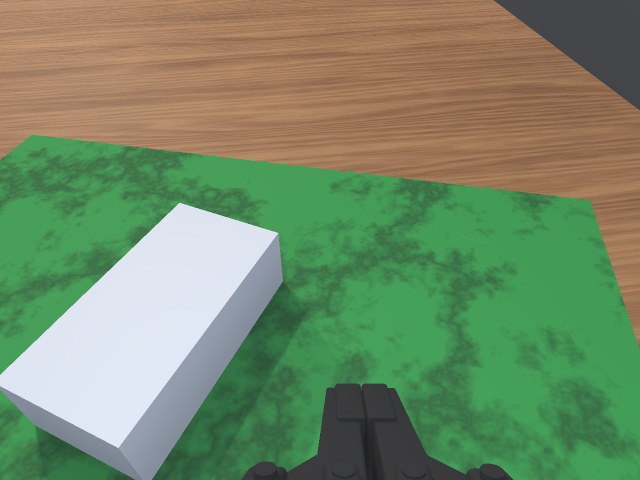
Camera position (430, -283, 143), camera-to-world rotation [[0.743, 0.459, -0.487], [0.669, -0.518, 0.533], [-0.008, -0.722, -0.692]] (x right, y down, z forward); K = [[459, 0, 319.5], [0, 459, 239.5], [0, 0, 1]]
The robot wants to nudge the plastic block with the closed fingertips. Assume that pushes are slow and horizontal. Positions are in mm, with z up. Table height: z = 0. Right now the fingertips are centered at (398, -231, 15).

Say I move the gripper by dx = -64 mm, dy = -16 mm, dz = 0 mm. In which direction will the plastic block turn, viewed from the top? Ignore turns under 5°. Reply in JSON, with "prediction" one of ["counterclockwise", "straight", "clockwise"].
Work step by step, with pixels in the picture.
The push goes from (360, 417) to (180, 328).
In the picture, it goes mostly left.
The center of mass is at (166, 321).
The push's line passes through the center of mass.
Pushing left, through the center of mass, slides it with almost no turn.
Answer: {"prediction": "straight"}

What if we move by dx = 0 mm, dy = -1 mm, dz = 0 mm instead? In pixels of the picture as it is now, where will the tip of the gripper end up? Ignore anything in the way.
(357, 420)

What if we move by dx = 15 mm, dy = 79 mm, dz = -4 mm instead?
(523, 294)

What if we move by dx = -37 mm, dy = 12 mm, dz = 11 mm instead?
(295, 301)
